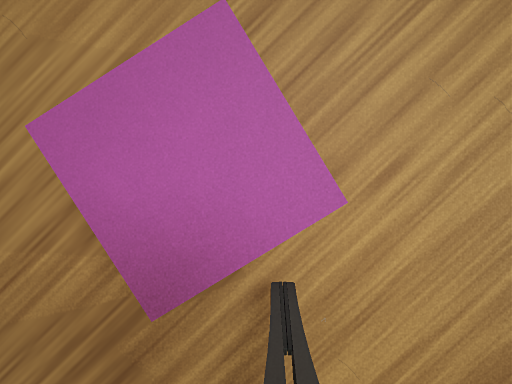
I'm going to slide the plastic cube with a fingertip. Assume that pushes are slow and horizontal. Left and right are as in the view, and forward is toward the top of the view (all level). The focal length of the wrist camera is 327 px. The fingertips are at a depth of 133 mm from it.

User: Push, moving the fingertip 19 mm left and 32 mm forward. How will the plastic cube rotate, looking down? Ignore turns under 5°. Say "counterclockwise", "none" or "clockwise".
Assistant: none

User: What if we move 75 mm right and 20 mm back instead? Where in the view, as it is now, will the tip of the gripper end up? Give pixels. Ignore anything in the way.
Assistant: (466, 334)
